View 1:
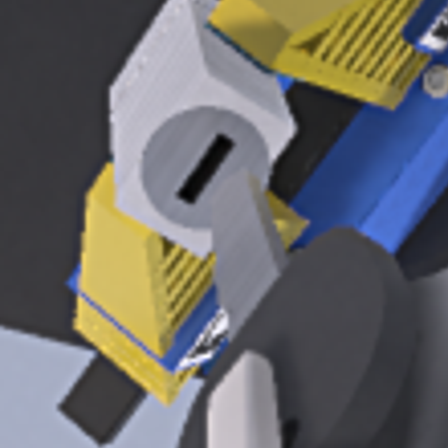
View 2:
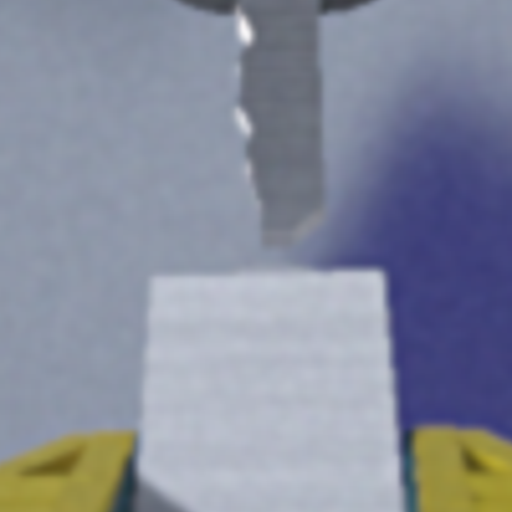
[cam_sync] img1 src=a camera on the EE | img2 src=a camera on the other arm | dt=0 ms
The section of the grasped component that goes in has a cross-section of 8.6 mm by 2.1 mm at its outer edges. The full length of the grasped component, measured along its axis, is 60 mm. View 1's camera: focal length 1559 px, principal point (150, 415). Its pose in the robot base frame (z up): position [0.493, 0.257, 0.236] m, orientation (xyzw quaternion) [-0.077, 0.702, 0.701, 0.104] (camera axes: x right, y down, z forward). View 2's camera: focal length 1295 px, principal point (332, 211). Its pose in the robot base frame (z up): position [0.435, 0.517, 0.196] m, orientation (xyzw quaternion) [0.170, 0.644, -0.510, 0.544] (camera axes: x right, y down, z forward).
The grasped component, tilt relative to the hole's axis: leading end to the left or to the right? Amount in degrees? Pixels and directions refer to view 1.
Left, 1 degree

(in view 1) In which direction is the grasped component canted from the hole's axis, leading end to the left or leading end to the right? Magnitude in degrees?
Left, 1 degree

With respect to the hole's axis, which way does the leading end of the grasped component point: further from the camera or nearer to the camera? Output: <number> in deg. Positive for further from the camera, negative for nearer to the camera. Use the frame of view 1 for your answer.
0

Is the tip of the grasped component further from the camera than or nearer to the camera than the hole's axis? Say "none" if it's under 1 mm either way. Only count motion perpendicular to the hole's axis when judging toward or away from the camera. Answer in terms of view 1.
none
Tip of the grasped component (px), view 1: (224, 195)
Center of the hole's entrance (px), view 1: (205, 169)
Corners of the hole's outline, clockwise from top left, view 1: (218, 131), (236, 142), (192, 206), (174, 195)
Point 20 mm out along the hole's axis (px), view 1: (220, 239)
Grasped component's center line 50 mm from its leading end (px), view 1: (292, 423)
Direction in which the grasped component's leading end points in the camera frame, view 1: [-0.07, -0.49, 0.87]
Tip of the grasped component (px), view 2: (276, 239)
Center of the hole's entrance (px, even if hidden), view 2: (269, 320)
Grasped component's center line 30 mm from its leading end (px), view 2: (277, 15)
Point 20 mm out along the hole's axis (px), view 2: (267, 150)
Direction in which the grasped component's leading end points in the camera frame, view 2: [0.02, 0.75, -0.66]
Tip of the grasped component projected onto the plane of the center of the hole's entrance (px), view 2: (277, 309)
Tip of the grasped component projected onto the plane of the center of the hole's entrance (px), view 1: (218, 170)
